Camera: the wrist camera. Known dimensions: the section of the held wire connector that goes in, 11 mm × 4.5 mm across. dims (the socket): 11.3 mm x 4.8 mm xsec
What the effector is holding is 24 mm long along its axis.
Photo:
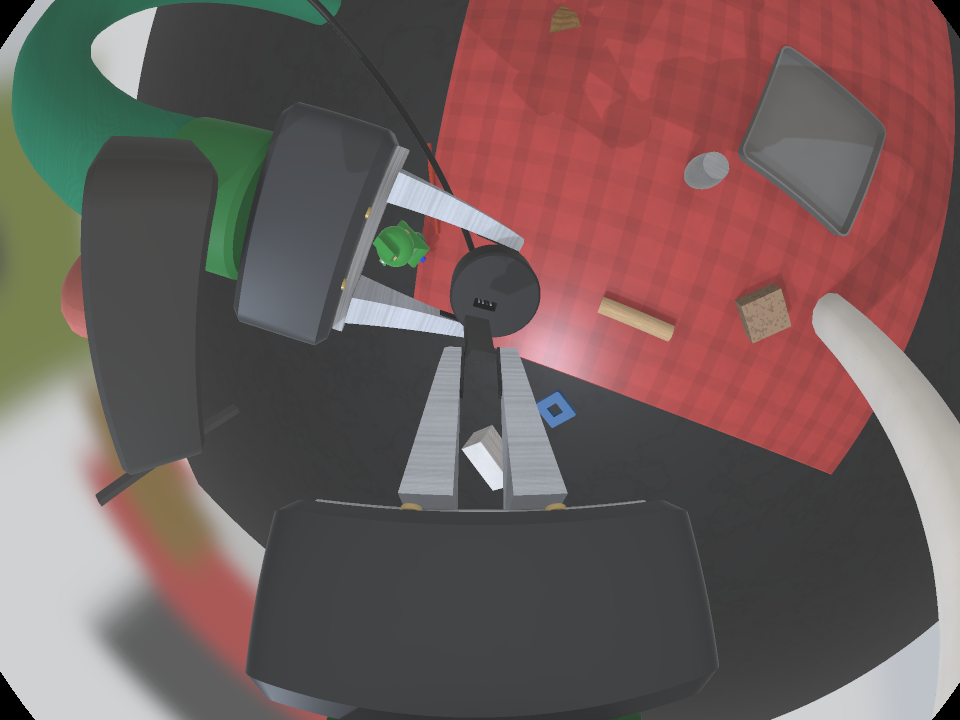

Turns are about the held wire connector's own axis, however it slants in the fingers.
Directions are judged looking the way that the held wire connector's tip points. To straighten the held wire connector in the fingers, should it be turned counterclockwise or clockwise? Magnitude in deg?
counterclockwise, 17°
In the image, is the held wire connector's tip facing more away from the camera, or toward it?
away
